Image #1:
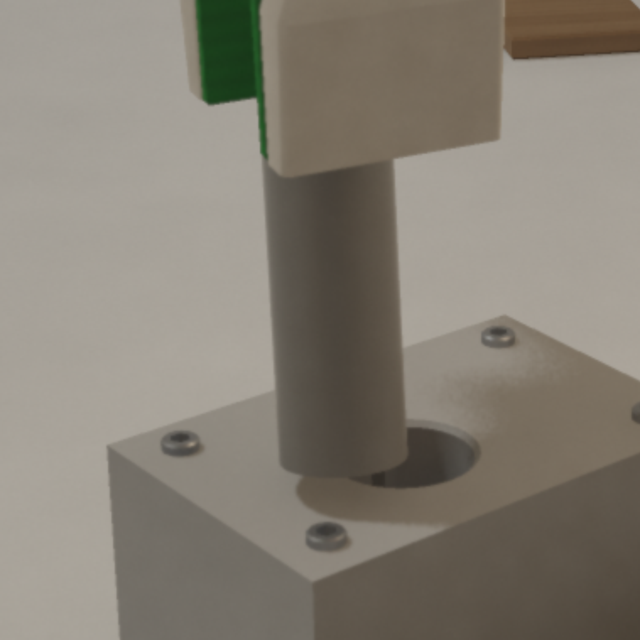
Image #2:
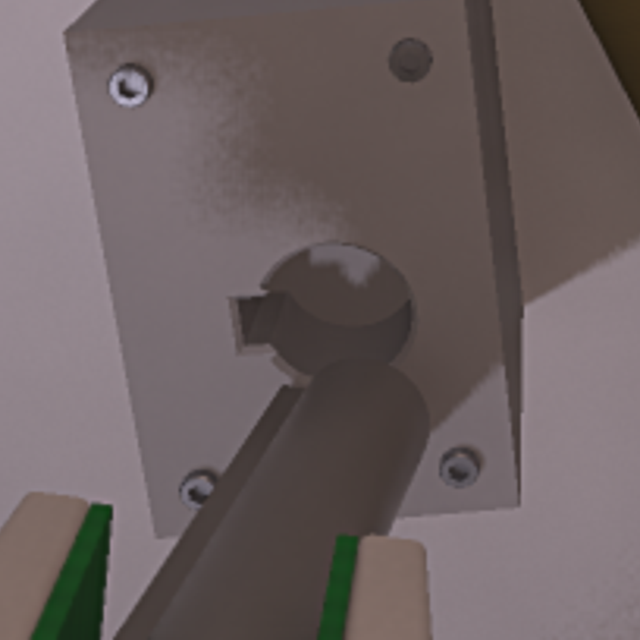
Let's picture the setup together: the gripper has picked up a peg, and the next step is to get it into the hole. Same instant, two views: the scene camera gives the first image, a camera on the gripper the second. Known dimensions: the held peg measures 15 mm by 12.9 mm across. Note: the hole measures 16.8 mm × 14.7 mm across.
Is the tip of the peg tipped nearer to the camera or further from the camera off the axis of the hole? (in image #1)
nearer

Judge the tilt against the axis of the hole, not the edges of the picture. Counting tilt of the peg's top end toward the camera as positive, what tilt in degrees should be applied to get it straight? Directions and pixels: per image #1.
10°

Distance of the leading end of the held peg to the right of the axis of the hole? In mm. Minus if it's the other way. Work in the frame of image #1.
-6.2

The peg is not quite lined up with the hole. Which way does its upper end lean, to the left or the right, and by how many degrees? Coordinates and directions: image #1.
To the left, 2°

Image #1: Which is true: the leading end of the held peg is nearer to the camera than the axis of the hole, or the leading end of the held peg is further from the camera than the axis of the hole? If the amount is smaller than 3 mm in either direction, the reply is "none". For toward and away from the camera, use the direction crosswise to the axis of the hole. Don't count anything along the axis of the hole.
nearer

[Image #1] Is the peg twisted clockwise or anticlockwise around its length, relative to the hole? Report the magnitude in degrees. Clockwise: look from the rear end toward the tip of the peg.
clockwise, 14°

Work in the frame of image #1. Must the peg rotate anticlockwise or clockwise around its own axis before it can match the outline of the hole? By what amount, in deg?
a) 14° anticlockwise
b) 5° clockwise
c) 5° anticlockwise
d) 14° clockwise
a
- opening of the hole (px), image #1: (404, 452)
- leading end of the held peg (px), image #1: (343, 458)
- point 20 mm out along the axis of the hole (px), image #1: (402, 276)
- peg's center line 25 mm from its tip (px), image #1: (331, 216)
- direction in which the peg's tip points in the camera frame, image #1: [0.02, 0.97, 0.22]
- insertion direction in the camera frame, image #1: [-0.03, 0.92, 0.38]
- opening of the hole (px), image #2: (335, 317)
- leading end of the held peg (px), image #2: (365, 420)
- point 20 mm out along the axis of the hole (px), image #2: (301, 444)
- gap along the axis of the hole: 3.3 mm
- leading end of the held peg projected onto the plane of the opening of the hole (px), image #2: (368, 400)
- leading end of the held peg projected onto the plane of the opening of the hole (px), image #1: (344, 486)

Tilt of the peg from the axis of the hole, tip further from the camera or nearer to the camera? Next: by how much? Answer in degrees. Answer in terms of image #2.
further, 1°

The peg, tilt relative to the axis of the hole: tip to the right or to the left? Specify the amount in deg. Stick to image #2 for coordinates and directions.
right, 10°

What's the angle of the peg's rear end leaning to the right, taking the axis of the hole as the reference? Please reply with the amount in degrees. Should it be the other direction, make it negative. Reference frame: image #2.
-10
